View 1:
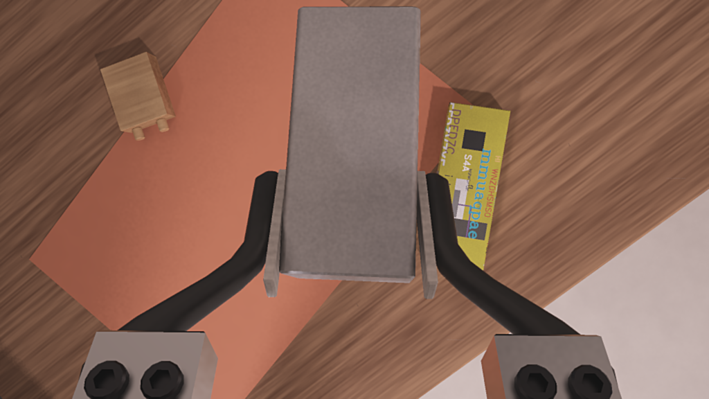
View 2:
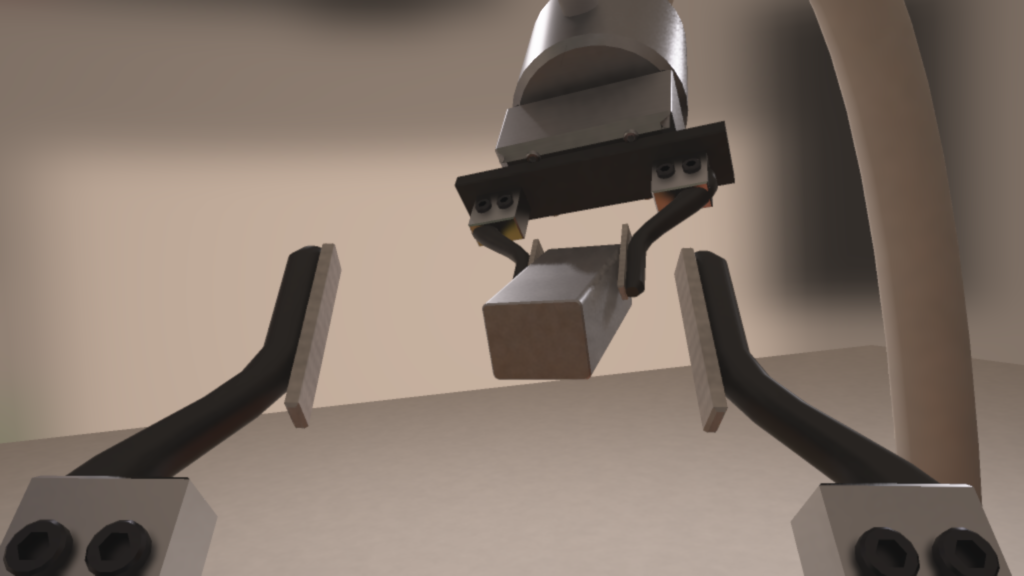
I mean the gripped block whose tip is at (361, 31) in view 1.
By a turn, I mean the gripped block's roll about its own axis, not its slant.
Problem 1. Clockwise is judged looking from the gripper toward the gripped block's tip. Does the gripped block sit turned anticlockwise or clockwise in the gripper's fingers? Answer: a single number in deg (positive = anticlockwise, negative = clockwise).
5

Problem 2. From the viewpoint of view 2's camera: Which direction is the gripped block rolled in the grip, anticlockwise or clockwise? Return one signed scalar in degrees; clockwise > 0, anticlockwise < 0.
5

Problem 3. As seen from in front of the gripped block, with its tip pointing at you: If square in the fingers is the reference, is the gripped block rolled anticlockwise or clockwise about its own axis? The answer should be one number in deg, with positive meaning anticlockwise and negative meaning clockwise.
-5

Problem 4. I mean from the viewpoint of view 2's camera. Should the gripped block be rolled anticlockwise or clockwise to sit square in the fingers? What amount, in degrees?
5° anticlockwise
